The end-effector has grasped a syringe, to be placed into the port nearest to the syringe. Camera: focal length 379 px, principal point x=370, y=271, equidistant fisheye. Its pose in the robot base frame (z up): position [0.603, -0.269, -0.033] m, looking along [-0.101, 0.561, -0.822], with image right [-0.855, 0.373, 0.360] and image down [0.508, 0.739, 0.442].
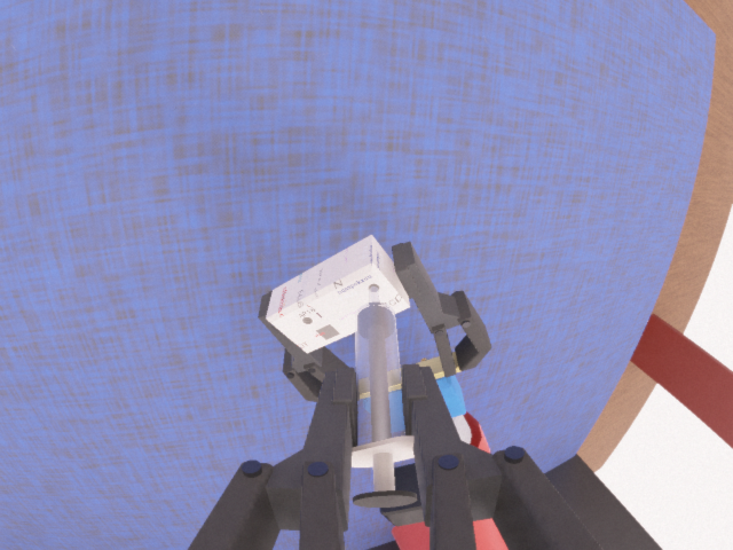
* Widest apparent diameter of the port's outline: 11 px
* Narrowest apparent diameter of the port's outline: 8 px
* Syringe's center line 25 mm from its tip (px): x=376, y=338
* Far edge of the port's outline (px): x=374, y=292
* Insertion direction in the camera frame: [-0.02, -0.63, 0.77]
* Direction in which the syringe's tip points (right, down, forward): [-0.03, -0.69, 0.72]
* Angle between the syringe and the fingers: 29 degrees
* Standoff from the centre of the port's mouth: 4 mm
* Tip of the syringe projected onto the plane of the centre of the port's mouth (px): x=373, y=282
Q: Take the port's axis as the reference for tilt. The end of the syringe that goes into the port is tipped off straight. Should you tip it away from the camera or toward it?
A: away
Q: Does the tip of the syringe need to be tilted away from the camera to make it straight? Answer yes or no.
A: yes
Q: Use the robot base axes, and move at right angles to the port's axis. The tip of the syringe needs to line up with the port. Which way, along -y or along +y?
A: +y
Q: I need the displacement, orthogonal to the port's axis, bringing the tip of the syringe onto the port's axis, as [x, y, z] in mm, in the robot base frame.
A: [0.9, 2.9, -0.5]
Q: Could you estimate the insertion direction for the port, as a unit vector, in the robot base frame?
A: [-0.38, -0.04, -0.92]
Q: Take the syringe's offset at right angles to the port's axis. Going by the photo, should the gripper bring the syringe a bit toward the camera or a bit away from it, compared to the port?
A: A bit away from the camera, 3 mm.
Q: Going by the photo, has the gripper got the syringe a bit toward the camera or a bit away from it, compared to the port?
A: A bit toward the camera, 3 mm.
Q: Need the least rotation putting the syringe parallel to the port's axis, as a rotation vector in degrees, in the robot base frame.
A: [4, -1, -2]
